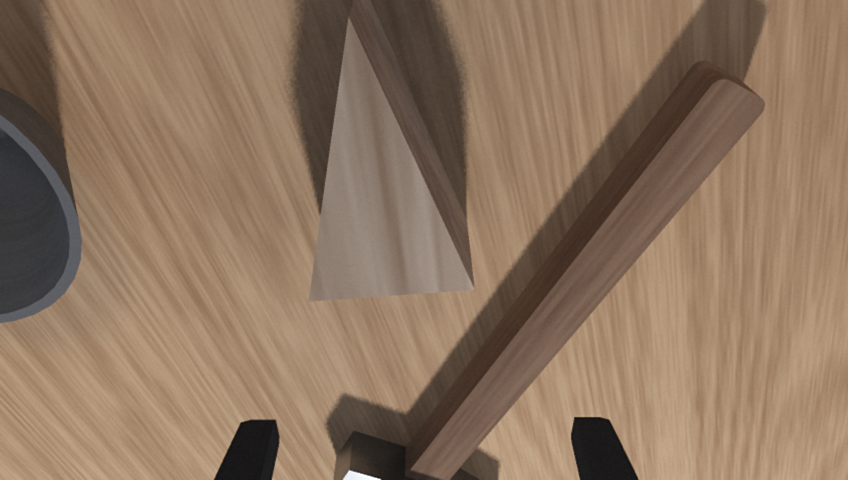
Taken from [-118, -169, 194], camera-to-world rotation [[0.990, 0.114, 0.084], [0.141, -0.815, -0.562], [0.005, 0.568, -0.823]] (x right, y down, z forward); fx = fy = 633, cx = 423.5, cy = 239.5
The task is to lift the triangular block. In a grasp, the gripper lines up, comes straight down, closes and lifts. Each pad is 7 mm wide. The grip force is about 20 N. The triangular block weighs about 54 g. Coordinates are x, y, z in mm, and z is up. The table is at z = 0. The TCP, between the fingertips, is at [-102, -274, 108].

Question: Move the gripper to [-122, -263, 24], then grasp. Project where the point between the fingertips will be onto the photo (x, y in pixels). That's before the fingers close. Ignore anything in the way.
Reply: [362, 172]

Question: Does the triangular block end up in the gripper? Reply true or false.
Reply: true
